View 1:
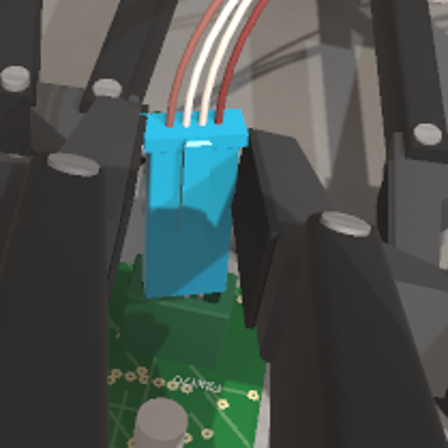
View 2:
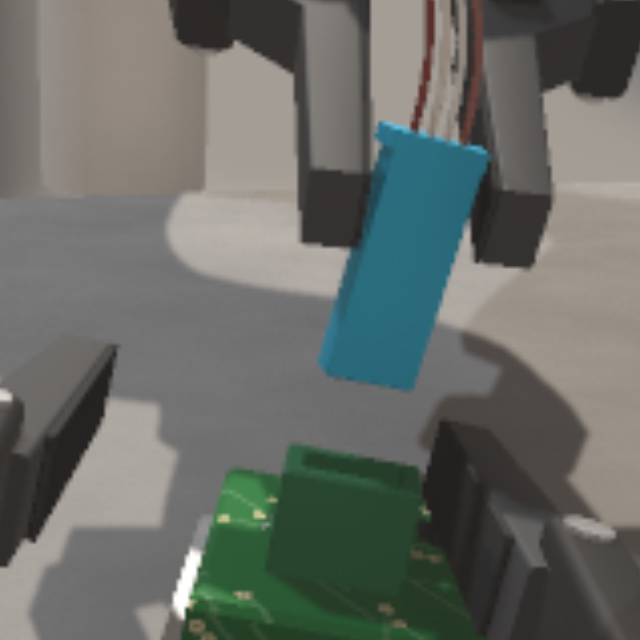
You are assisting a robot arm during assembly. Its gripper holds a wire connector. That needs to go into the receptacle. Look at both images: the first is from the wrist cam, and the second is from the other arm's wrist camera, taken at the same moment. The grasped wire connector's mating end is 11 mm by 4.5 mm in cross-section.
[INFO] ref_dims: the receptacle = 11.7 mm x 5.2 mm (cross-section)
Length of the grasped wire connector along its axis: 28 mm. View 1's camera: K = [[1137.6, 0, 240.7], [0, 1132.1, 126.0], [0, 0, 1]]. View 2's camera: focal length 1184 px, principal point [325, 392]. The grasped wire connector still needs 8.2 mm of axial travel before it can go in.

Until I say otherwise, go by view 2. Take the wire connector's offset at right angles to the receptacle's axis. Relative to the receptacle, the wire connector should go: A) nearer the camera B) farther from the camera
A

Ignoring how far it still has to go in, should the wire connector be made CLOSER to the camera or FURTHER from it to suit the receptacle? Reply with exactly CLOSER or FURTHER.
CLOSER

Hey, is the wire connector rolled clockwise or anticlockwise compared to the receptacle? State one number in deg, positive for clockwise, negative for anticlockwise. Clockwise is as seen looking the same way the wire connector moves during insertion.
-19

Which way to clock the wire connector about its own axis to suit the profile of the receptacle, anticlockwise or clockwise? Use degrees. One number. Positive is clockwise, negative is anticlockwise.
19

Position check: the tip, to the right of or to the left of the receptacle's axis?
Left

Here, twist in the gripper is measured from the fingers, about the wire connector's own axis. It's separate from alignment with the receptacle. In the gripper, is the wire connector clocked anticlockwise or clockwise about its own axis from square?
Anticlockwise

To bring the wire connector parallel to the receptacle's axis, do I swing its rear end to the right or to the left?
Left

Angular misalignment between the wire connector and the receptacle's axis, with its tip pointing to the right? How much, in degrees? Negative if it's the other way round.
-5

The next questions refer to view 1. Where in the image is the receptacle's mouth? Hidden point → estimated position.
[182, 283]

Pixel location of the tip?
[183, 284]

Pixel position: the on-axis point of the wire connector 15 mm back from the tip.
[189, 204]

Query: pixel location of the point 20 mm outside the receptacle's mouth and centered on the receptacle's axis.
[201, 184]

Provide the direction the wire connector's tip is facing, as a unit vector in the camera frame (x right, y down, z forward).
[-0.07, 0.78, 0.62]

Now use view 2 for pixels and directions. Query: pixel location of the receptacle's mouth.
[354, 467]

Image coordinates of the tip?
[364, 378]

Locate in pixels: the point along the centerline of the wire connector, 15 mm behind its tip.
[402, 254]

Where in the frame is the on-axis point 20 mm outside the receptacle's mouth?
[391, 295]

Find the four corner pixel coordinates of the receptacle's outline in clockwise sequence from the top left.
[304, 449], [404, 469], [406, 486], [302, 466]

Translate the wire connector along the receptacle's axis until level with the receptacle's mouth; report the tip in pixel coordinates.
[350, 443]

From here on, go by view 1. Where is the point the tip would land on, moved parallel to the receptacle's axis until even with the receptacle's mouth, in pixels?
[176, 323]
